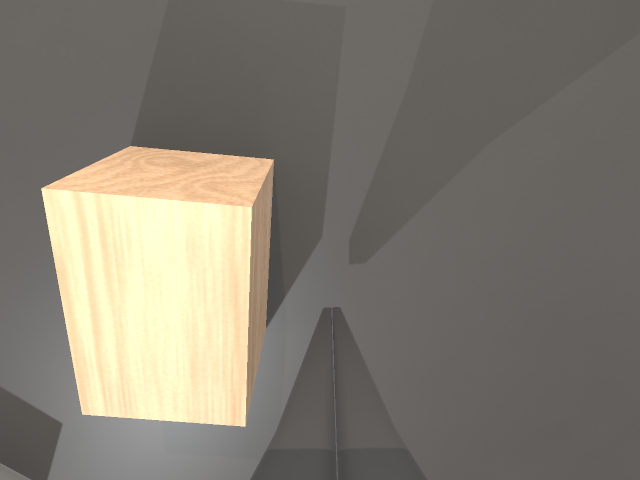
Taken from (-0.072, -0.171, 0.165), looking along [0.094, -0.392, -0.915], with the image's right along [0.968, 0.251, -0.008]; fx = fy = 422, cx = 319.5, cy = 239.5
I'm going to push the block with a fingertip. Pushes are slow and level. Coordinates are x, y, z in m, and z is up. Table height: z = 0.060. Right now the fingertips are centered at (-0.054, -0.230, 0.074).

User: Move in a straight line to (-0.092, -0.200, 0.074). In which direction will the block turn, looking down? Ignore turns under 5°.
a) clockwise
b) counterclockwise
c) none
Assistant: b

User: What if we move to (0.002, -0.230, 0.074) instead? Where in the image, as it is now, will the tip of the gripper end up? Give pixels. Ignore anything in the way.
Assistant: (532, 361)

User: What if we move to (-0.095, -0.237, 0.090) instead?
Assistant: (145, 345)
